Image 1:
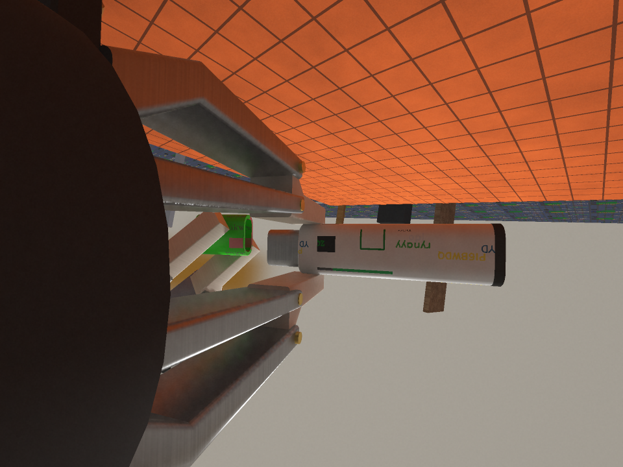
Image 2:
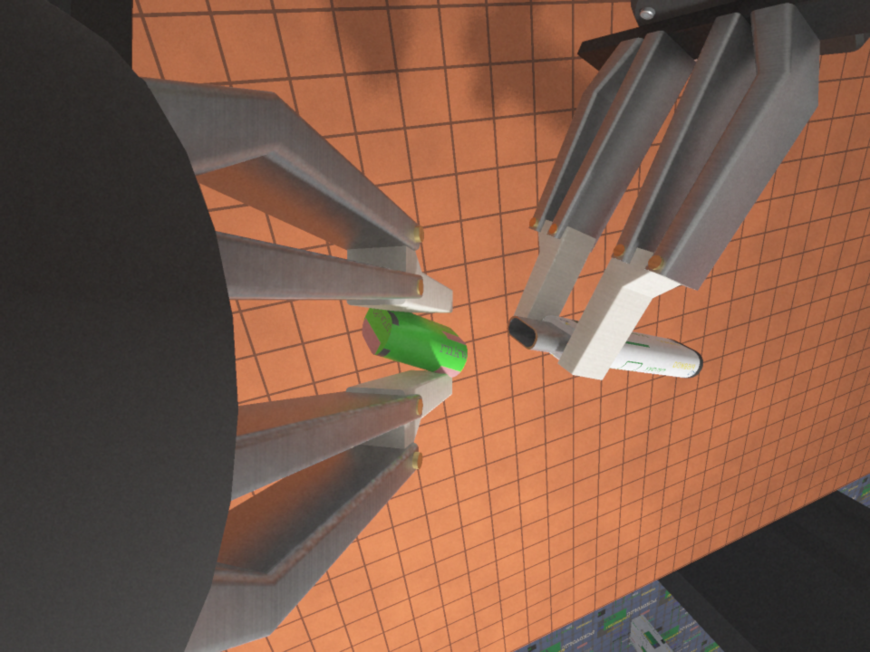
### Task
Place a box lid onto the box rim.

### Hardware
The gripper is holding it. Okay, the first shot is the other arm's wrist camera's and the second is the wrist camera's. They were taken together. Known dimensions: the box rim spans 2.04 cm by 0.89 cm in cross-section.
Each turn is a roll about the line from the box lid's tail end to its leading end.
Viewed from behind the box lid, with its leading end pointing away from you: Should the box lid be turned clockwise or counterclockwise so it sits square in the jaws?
Counterclockwise
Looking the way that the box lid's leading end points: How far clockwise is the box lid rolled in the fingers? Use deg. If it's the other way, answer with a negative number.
+27
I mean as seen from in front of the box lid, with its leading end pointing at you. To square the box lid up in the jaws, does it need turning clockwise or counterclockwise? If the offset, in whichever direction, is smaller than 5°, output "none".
Clockwise
